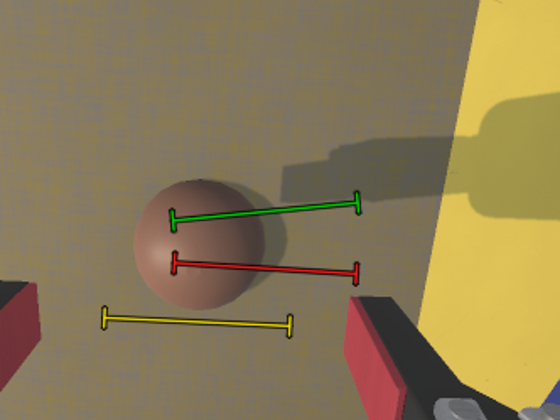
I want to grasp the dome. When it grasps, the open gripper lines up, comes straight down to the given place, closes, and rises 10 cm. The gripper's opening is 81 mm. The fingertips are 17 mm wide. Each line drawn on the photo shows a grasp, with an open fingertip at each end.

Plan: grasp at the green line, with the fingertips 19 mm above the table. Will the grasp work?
No.
